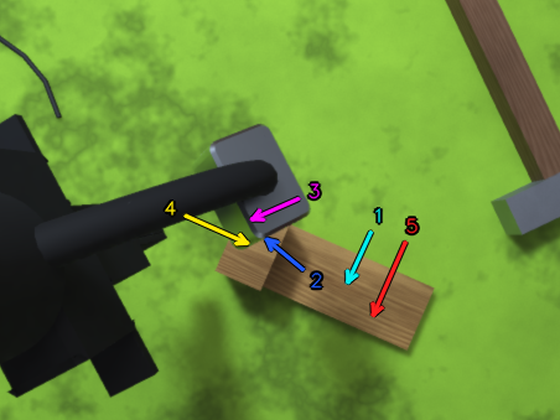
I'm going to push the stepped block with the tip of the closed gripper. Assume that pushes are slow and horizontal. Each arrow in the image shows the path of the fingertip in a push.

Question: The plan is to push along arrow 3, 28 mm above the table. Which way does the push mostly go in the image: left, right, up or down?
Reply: left

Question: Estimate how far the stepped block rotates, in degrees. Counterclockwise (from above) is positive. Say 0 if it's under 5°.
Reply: 17
